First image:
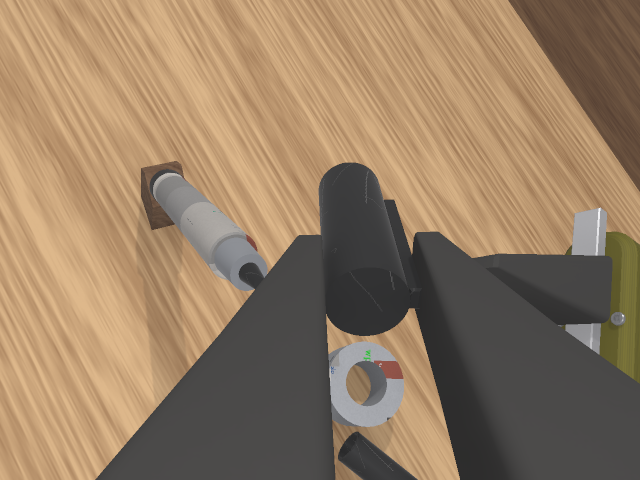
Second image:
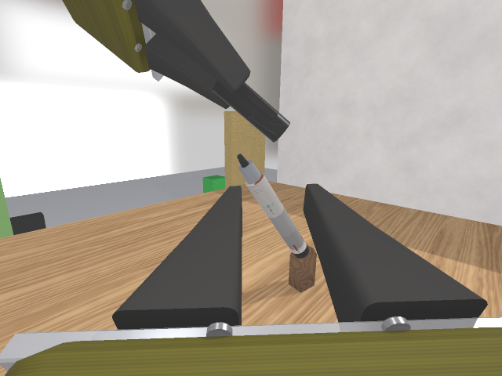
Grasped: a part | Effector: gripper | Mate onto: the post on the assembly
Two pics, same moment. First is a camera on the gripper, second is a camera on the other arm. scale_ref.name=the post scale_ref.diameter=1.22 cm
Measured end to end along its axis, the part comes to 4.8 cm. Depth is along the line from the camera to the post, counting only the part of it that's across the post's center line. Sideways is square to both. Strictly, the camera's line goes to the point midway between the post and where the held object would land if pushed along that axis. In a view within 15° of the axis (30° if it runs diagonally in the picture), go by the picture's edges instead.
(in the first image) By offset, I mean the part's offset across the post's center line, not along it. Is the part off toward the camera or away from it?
away
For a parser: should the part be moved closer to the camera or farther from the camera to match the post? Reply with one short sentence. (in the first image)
It should be moved closer to the camera.
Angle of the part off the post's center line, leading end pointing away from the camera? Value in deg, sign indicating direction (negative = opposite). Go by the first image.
12.5
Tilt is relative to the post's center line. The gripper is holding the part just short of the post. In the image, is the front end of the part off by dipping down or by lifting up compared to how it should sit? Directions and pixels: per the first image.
up
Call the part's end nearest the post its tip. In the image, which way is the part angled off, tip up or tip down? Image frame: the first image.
Tip up
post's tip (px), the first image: [260, 284]
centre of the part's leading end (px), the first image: [349, 190]
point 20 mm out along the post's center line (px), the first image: [290, 316]
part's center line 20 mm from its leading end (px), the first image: [355, 228]
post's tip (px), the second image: [239, 155]
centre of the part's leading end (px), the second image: [281, 132]
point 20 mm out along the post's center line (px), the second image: [223, 131]
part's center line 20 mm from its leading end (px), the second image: [257, 111]
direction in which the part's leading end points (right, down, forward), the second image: [0.77, 0.61, 0.18]
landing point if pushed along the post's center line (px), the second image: [284, 138]
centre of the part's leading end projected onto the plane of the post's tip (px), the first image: [341, 186]
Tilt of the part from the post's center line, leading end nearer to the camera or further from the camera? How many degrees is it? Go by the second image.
nearer, 19.2 degrees
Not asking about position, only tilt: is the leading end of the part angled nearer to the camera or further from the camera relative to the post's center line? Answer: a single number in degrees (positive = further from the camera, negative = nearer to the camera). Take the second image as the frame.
-19.2
